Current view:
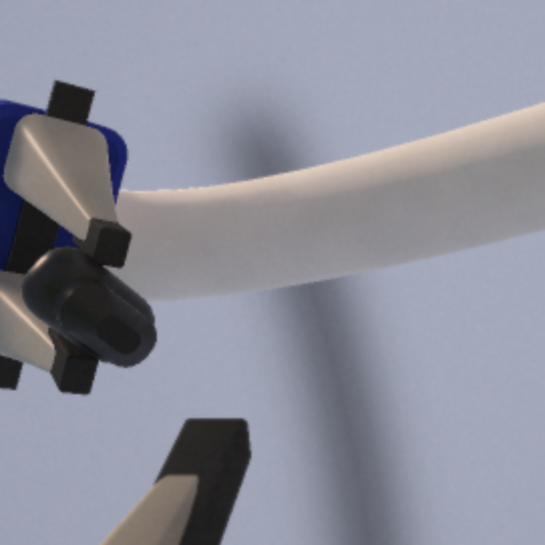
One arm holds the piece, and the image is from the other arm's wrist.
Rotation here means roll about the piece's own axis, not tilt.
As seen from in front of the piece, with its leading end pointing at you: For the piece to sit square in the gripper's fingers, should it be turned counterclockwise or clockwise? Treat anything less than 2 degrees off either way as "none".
Counterclockwise
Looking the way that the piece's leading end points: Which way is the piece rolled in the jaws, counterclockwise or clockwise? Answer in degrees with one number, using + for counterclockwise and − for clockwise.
28
